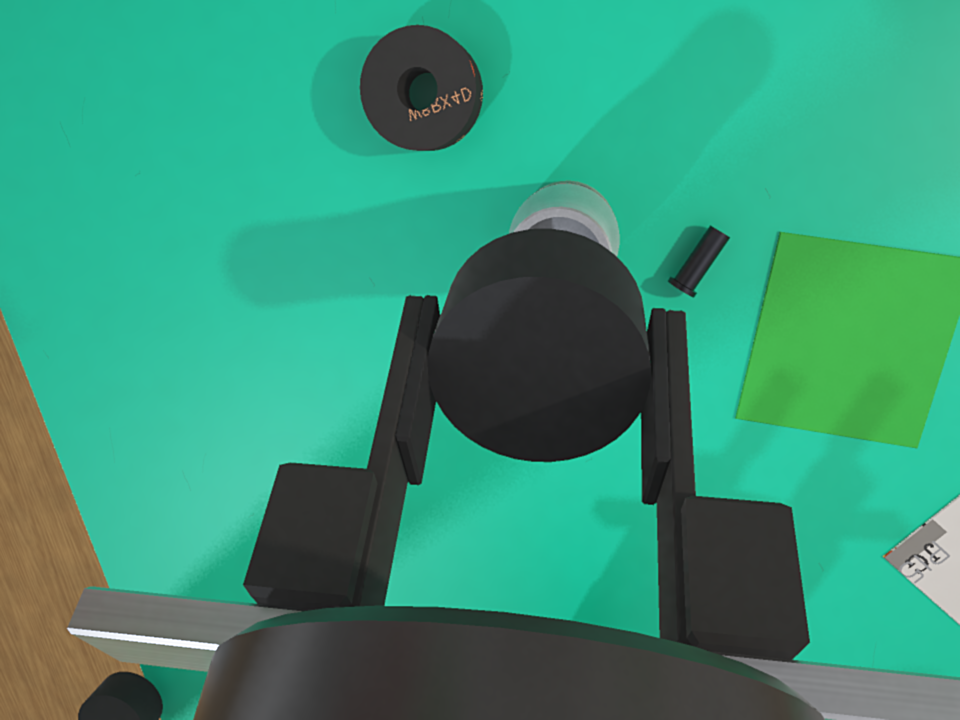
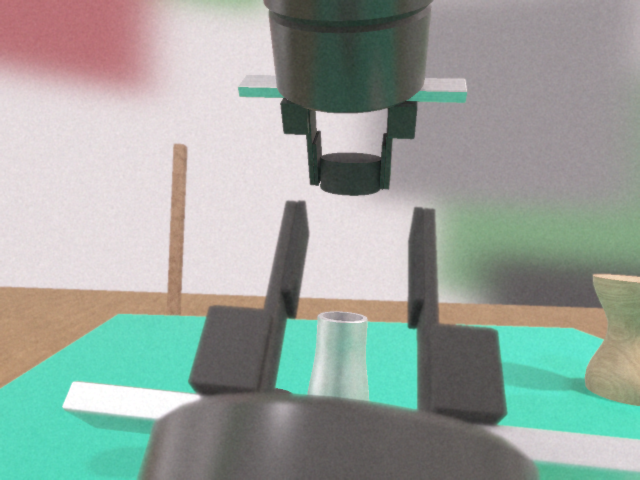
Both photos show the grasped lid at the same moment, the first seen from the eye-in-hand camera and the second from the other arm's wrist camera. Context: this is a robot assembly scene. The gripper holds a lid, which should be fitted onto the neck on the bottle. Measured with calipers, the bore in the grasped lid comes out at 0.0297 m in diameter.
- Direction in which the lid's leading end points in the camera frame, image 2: [-0.02, 0.94, 0.34]
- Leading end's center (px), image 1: [543, 319]
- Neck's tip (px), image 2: [342, 316]
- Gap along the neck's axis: 7.4 cm
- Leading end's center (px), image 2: [350, 188]
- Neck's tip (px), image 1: [558, 261]
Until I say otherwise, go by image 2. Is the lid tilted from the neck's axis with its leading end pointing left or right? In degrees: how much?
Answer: Right, 1°
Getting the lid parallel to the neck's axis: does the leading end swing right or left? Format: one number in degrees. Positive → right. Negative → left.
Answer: -1
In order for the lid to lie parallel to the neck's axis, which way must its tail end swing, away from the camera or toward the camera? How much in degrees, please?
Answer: Away, 18°
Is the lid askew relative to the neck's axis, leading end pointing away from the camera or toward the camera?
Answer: Away
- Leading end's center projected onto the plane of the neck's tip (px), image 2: [342, 316]
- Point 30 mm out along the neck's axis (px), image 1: [553, 279]
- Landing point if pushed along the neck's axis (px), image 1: [558, 262]
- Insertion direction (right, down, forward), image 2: [-0.05, 1.00, 0.04]
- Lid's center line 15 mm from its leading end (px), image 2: [351, 162]
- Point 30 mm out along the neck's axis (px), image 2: [345, 265]
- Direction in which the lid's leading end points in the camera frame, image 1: [0.13, -0.54, 0.83]
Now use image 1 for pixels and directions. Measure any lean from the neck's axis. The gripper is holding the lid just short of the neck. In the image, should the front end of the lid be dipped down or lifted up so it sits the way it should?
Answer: down
